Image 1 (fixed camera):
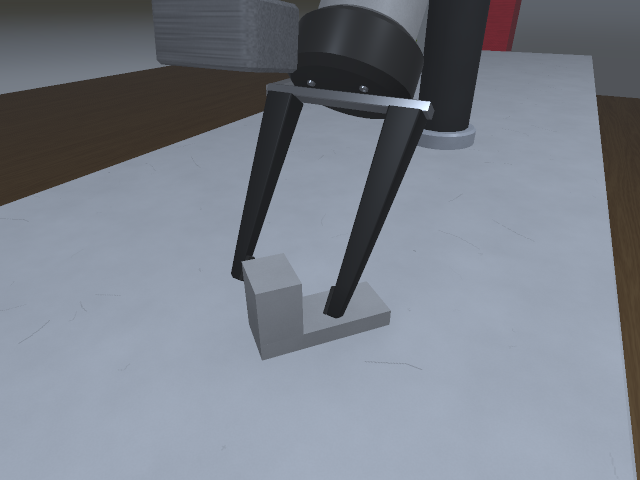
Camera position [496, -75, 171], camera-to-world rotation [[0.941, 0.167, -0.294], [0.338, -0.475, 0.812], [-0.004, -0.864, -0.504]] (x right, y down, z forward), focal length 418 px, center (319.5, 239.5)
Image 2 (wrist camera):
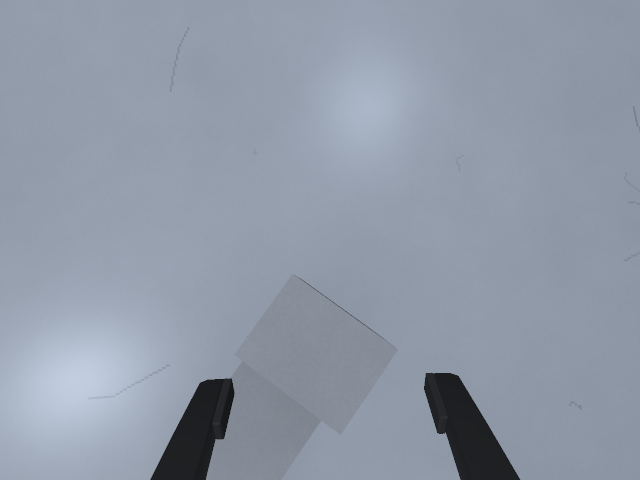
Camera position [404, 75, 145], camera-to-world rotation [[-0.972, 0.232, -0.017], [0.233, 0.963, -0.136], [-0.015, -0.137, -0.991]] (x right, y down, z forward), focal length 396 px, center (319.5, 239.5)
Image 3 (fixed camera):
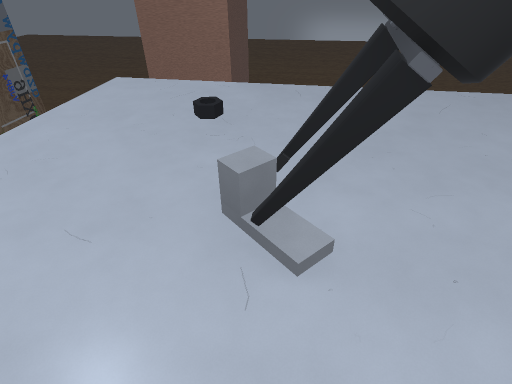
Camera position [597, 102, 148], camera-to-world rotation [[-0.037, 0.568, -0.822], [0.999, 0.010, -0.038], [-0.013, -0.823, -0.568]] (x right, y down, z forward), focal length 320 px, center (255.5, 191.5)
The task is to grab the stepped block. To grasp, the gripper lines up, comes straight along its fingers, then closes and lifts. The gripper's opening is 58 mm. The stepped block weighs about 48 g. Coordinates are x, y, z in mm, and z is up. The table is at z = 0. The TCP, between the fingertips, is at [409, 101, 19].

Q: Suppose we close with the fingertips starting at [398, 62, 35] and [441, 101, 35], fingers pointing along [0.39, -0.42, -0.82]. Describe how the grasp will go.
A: It's held firmly, and lifts cleanly.
